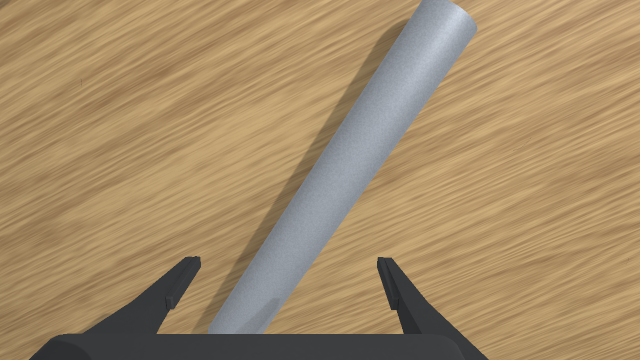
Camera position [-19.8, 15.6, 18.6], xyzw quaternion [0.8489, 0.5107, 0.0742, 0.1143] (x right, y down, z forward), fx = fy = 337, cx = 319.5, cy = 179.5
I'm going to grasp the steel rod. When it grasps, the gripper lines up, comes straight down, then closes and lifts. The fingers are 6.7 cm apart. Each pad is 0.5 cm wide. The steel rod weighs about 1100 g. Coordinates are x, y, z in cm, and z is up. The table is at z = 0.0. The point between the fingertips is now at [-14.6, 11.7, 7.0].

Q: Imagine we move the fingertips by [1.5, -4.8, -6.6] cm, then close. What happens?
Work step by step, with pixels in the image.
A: Open fingertips: [183, 259] and [296, 259]
Their height above the table: 0.4 cm
Way in: a finger hits the steel rod at [295, 276].
Answer: A finger hits the steel rod on the way in.

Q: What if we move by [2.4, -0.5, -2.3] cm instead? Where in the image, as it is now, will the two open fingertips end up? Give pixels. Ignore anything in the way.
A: [237, 282] and [380, 282]

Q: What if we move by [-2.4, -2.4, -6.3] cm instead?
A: [178, 188] and [299, 189]

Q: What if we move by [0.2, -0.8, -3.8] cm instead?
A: [214, 231] and [350, 232]

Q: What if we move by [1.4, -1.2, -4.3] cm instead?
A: [224, 250] and [353, 250]

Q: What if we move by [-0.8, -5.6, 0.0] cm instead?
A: [71, 306] and [241, 306]

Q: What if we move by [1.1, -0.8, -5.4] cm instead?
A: [232, 233] and [355, 234]
